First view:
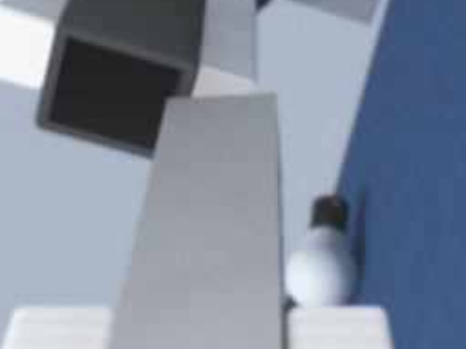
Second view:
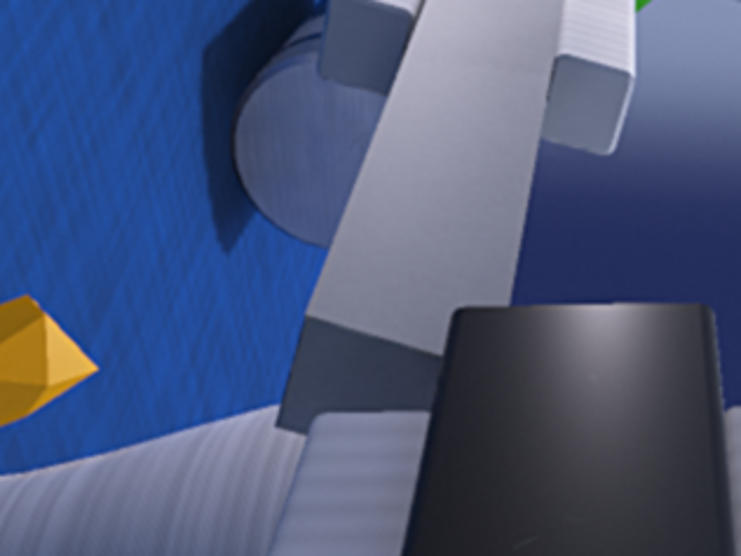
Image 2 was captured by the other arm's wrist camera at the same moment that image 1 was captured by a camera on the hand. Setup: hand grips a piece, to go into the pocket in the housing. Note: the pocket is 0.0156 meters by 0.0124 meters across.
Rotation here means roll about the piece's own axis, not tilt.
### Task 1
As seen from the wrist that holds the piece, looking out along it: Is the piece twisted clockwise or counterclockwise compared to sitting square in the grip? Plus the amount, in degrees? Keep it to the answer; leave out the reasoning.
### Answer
4° counterclockwise
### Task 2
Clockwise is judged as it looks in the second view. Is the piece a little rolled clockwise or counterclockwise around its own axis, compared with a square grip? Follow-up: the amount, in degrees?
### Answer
4° clockwise
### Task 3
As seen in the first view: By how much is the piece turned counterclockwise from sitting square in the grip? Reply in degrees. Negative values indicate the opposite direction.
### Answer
4
